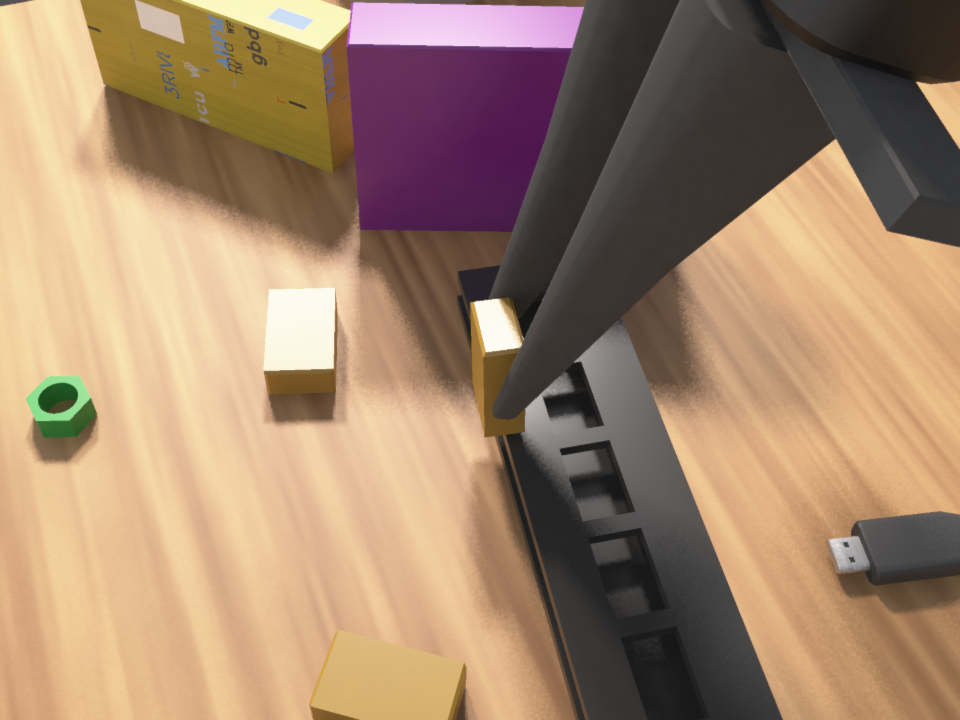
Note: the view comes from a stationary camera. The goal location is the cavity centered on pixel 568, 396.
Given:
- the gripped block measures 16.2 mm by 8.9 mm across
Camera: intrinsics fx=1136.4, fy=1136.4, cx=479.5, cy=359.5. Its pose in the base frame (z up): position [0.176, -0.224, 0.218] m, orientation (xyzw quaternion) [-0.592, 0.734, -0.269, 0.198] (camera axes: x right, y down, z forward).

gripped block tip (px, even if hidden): (498, 409)
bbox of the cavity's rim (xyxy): [533, 361, 604, 434]
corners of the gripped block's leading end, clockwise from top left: (476, 387), (508, 382), (520, 432), (487, 436)
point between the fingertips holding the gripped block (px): (493, 378)
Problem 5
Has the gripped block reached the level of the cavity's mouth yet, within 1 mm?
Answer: yes
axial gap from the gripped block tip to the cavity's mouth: 1 mm
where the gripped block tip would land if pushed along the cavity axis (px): (498, 411)
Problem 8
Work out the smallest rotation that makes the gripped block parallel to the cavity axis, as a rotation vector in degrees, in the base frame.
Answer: [2, -4, 0]
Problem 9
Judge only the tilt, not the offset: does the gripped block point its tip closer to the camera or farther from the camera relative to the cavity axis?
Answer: closer
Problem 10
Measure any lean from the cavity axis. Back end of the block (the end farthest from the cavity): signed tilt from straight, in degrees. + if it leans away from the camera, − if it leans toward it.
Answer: 4°
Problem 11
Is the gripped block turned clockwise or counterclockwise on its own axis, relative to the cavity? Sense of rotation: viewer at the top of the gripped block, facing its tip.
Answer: clockwise
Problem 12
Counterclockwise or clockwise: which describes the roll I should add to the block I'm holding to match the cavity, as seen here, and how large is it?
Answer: Counterclockwise, 3°.
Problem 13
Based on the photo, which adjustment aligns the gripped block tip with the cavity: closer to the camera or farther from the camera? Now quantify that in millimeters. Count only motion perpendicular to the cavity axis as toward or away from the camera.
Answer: 6 mm farther
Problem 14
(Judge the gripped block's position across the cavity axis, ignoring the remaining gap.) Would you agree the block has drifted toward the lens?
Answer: Yes
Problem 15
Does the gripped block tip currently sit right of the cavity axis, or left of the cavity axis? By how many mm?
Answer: 15 mm left
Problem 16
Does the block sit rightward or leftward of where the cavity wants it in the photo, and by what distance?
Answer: Leftward, 15 mm
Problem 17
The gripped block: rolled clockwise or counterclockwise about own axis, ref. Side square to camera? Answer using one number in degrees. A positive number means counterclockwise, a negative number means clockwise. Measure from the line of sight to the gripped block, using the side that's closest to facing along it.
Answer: 10
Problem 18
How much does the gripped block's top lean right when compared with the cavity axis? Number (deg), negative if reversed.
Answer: -3
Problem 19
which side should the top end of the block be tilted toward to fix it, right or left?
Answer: right
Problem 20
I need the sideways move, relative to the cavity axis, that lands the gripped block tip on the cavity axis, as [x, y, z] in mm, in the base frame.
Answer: [0.8, -16.6, 0.0]
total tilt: 5°
